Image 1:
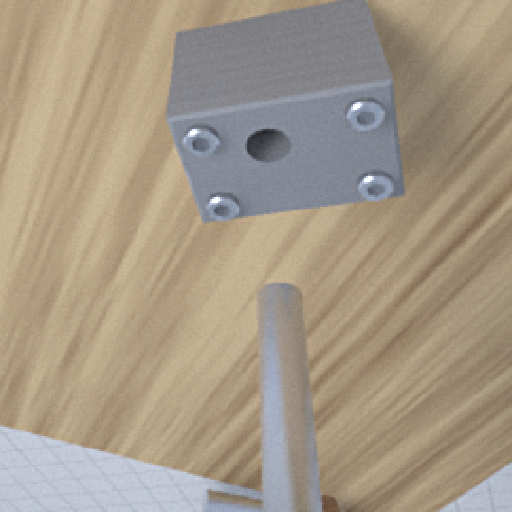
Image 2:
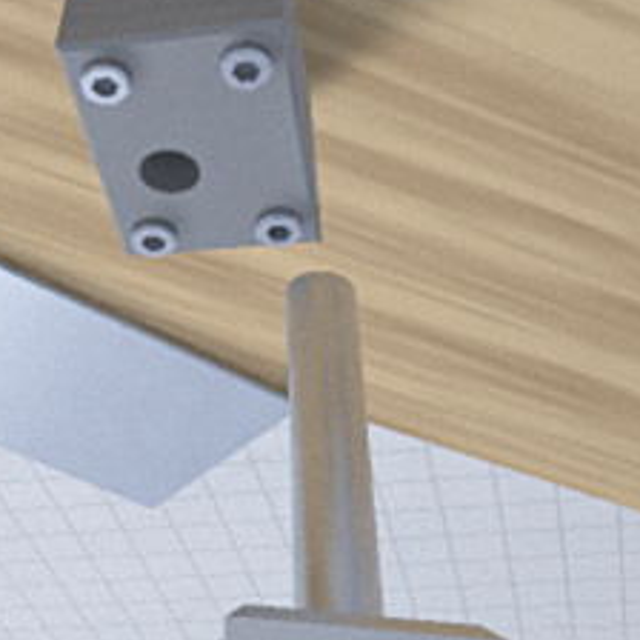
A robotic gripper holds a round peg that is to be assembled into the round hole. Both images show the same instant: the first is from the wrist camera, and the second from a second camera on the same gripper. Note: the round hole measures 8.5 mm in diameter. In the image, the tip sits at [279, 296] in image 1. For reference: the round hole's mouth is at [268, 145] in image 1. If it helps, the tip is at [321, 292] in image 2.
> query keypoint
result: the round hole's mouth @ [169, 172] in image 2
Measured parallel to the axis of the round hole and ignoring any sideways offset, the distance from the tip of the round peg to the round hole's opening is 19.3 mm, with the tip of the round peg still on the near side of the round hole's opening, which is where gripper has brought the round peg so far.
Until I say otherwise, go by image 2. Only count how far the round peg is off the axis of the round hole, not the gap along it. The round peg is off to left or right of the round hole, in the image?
Right
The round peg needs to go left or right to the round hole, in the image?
Left
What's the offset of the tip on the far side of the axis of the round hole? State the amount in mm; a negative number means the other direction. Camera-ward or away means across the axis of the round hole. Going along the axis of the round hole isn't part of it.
-0.6
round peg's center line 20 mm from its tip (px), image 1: [286, 404]
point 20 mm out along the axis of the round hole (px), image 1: [273, 227]
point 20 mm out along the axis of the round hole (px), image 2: [160, 296]
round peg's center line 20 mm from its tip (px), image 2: [330, 457]
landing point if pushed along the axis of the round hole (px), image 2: [311, 171]
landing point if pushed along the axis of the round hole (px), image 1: [274, 216]
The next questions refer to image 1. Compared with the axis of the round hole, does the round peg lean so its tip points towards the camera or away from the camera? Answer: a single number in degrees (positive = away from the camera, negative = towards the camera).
+1
